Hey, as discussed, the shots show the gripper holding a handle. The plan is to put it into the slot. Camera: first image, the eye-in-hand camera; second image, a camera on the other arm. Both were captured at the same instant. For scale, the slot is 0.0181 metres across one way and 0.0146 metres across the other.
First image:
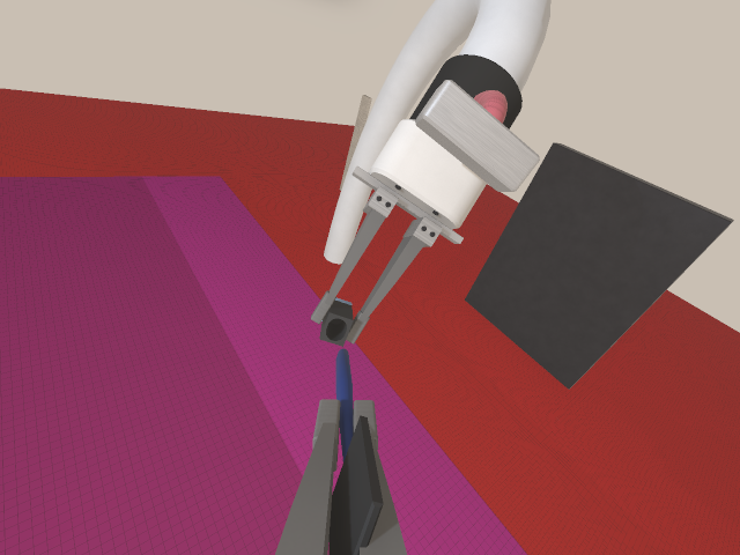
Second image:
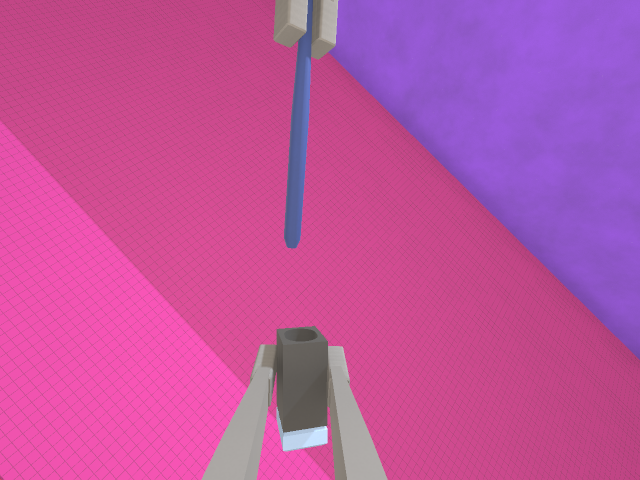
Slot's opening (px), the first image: (336, 329)
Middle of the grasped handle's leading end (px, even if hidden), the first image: (342, 354)
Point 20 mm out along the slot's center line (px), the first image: (336, 340)
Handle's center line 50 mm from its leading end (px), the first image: (344, 384)
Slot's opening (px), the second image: (300, 334)
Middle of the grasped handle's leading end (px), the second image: (291, 247)
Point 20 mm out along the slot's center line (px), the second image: (300, 290)
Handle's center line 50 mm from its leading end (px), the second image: (299, 130)
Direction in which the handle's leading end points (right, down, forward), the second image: [-0.08, 0.99, 0.15]
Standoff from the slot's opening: 39.5 mm
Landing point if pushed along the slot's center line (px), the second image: (291, 335)
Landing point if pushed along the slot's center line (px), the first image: (342, 331)

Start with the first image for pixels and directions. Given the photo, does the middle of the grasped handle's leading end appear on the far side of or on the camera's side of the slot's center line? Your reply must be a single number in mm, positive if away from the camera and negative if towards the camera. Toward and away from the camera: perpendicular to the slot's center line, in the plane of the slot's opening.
+1.1

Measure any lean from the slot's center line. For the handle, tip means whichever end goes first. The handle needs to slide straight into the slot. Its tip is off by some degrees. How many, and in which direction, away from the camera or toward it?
9 degrees, away from the camera.

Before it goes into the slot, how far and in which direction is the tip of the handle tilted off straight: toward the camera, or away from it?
9° away from the camera

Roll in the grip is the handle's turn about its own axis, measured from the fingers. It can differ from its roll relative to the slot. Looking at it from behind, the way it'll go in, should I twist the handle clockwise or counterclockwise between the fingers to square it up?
counterclockwise

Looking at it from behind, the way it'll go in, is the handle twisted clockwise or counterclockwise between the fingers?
clockwise

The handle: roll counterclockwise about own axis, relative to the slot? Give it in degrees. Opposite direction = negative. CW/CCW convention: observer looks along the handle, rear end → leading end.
+1
